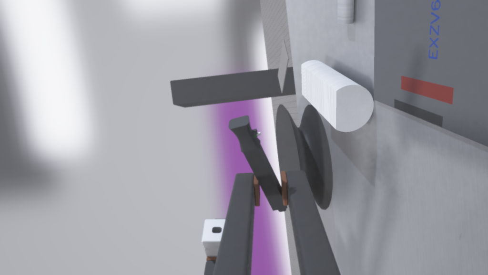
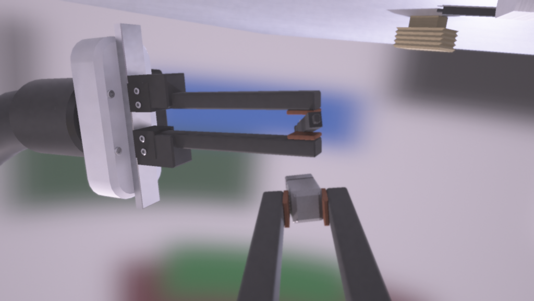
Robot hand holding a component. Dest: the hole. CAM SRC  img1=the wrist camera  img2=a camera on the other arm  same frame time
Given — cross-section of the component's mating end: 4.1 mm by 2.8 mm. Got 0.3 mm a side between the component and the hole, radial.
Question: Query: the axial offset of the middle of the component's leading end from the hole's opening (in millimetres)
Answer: 1
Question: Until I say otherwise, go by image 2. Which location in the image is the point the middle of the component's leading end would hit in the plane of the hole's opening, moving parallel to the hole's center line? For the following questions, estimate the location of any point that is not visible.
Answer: (317, 118)
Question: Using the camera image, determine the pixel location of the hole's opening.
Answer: (299, 188)
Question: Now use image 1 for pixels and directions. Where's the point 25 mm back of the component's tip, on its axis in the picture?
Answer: (266, 178)
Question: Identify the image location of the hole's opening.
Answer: (216, 229)
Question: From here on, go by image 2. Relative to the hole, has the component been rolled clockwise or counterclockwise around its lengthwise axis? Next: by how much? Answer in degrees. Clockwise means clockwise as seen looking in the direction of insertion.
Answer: Unclear from this view: somewhere between 16° clockwise and 12° counterclockwise. A closer look or another angle would help.
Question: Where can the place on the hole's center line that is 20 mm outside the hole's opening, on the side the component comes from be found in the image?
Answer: (293, 176)
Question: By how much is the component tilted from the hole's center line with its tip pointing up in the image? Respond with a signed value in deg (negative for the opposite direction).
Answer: +16
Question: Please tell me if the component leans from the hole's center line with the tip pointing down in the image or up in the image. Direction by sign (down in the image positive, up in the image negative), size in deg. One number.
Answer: -16
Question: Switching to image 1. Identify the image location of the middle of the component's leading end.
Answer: (282, 209)
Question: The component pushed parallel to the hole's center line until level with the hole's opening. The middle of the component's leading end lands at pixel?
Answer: (282, 211)
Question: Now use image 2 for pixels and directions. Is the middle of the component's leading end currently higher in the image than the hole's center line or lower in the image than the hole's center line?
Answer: Higher
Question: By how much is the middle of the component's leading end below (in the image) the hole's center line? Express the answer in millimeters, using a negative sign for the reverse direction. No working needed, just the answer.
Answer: -32
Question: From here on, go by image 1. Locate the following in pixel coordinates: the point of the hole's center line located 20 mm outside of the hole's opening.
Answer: (210, 204)
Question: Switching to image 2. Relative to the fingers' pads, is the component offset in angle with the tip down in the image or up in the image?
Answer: Up
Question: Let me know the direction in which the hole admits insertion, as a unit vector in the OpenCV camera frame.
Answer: [0.06, 0.21, -0.98]
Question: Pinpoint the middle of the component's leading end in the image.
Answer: (317, 118)
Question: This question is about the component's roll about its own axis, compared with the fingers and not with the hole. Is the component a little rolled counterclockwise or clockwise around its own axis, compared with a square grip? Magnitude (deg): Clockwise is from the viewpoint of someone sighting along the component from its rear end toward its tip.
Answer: Can't tell exactly from this view: somewhere between 26° clockwise and 3° counterclockwise. A closer look or another angle would help.
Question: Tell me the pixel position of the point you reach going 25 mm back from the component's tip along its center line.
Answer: (308, 124)
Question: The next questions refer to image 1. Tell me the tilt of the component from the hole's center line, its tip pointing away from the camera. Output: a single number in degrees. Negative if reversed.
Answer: -2
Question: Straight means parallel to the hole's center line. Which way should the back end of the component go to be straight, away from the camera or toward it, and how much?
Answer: Toward the camera, 2 degrees.
